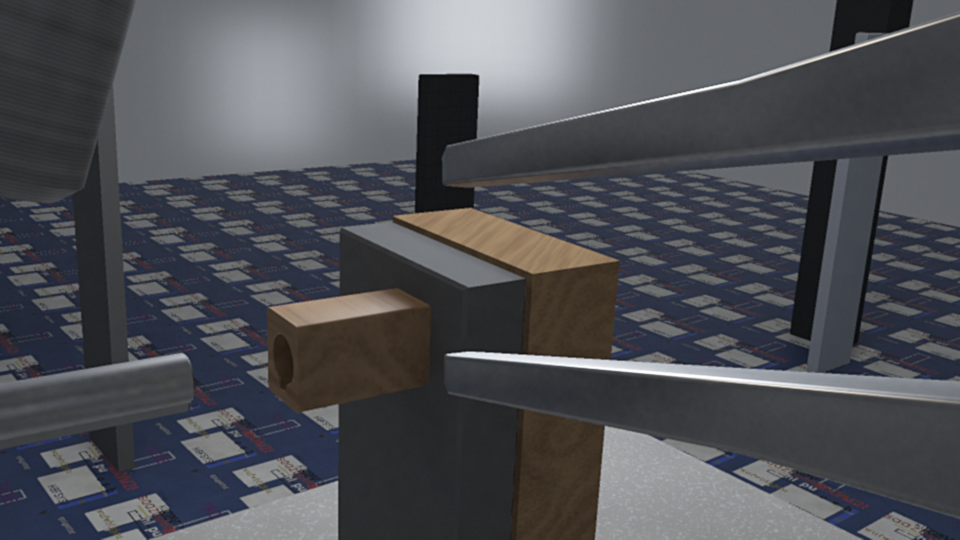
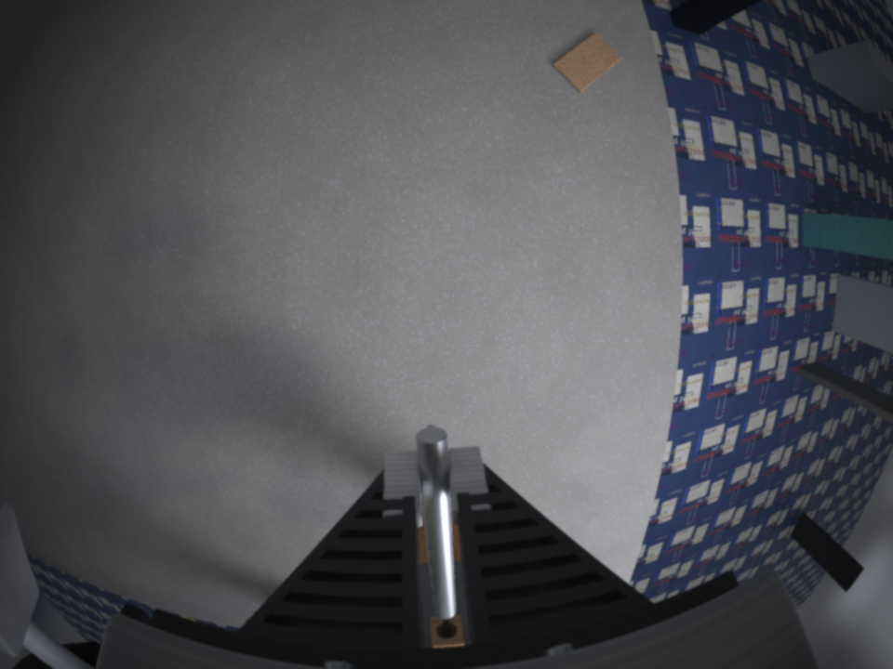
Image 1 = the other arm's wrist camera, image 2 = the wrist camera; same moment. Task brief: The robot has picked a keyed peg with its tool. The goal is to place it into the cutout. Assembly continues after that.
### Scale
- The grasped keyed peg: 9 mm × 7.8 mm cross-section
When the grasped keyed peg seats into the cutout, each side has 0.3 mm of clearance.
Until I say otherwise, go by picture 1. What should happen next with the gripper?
It's lined up and straight, so push it straight in.
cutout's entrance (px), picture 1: (282, 359)
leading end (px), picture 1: (187, 377)
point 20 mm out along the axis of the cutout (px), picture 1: (158, 381)
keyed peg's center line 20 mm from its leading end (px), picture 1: (48, 403)
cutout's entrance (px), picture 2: (446, 630)
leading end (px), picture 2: (445, 611)
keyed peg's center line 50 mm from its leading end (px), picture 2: (437, 521)
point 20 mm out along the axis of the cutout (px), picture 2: (444, 605)
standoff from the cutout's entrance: 0.016 m
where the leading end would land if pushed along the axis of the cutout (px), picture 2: (446, 629)
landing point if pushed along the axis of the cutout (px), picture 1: (282, 360)
